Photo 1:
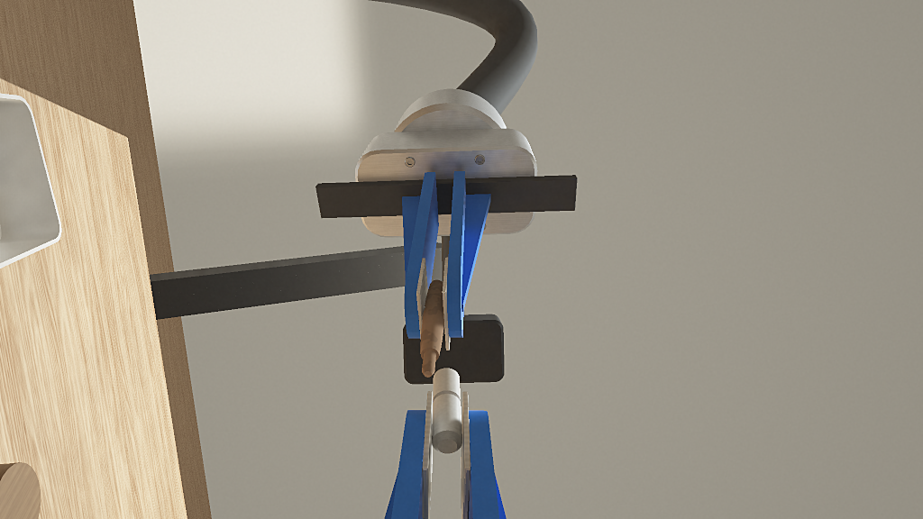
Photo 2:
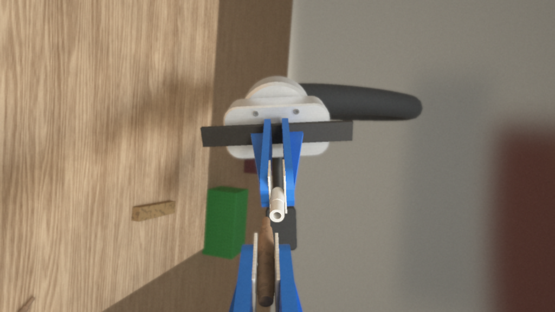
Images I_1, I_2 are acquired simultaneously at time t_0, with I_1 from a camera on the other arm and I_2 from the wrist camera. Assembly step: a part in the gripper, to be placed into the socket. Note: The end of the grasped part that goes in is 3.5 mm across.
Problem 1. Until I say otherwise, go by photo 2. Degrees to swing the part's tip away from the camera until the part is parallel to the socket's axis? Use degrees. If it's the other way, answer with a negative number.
3
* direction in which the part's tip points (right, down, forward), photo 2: [-0.03, -0.42, 0.91]
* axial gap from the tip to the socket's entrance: 1.9 mm
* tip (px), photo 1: (427, 374)
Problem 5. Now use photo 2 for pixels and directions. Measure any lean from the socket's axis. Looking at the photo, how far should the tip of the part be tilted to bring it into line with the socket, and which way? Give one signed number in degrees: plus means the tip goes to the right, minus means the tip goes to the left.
3°
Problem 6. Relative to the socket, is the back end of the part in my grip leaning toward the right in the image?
Yes
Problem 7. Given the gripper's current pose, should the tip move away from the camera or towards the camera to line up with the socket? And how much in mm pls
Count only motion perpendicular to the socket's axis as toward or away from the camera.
0.5 mm towards
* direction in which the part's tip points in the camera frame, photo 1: [-0.01, 0.47, -0.88]
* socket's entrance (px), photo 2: (276, 215)
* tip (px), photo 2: (266, 218)
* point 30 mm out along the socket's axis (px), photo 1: (445, 319)
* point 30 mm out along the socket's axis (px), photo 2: (275, 259)
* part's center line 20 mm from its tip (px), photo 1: (432, 330)
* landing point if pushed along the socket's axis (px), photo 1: (427, 378)
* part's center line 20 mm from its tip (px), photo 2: (266, 248)
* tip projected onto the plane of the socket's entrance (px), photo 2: (266, 216)
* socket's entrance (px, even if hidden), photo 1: (446, 378)
